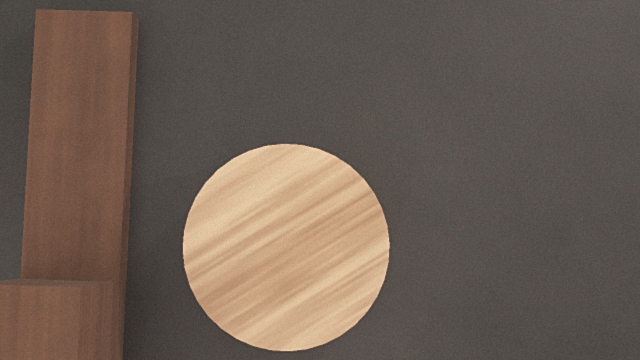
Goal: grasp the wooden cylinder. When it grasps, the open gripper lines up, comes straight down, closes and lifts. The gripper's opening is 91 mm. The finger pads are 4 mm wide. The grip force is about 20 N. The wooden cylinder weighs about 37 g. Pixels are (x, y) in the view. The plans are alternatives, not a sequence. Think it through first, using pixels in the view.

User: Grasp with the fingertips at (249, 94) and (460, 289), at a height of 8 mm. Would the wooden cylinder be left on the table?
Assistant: Way in: clear.
The fingers overlap it by 12 mm from their tips.
They meet a corner or a slope.
That's too steep for friction to hold.
Answer: Yes

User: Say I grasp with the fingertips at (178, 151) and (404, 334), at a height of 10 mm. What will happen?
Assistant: Way in: clear.
The fingers overlap it by 10 mm from their tips.
Width at the pads: 62 mm
Once gripped, the pads press on it head-on.
Weight: about 37 g
Center of mass: (287, 246), 2 mm horizontally from the middle of where it's gripped
The pads can hold that.
Answer: It's held firmly, and lifts cleanly.

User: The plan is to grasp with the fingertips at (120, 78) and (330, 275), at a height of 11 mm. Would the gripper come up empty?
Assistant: Way in: a finger hits the wooden cylinder at (335, 272).
Answer: Yes

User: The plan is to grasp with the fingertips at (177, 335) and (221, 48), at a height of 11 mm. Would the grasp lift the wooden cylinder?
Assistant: Way in: clear.
The fingers overlap it by 9 mm from their tips.
They only catch its edge, so the first finger pushes it aside.
Answer: No.

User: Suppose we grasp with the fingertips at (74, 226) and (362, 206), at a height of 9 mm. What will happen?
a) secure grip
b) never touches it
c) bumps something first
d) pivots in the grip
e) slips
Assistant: Way in: a finger hits the wooden cylinder at (364, 198).
Answer: c
